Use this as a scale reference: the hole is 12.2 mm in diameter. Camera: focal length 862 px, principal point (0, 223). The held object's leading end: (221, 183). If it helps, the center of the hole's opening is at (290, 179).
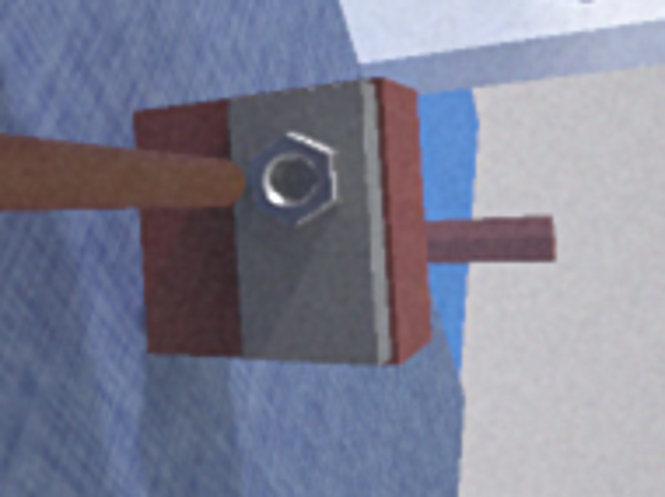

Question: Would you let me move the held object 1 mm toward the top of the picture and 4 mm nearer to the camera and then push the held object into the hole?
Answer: No. Swing the held object's tail end 3° further from the camera, pivoting on its leading end. Then make that move, and slide it straight in.
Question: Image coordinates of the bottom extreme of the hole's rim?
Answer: (290, 202)
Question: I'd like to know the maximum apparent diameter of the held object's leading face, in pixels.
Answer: 48
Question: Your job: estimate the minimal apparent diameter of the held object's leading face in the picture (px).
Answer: 46
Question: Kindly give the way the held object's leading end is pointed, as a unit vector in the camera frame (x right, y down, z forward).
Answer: [0.55, -0.02, 0.84]
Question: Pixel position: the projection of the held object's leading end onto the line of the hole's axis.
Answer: (238, 179)
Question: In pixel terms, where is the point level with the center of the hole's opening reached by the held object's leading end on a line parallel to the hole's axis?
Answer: (274, 182)
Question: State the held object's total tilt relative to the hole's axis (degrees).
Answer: 4
